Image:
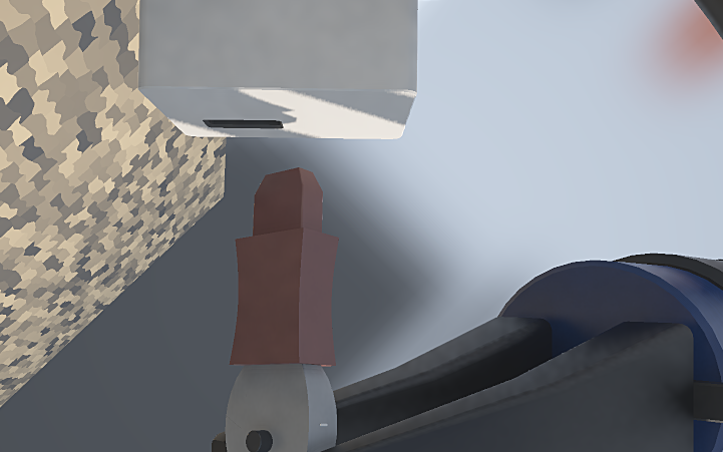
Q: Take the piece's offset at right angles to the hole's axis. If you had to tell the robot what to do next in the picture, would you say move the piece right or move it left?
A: I'd say move it left.
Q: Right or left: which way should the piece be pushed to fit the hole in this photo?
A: It should be pushed to the left.
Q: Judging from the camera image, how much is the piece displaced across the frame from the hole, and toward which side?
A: 7 mm toward the right
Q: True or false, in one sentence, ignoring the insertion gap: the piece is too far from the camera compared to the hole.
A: True, it is too far from the camera.
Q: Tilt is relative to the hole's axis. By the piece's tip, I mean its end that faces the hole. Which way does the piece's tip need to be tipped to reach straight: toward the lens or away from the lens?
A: Toward the lens, by 8°.
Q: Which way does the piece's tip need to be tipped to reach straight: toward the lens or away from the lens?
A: Toward the lens, by 8°.
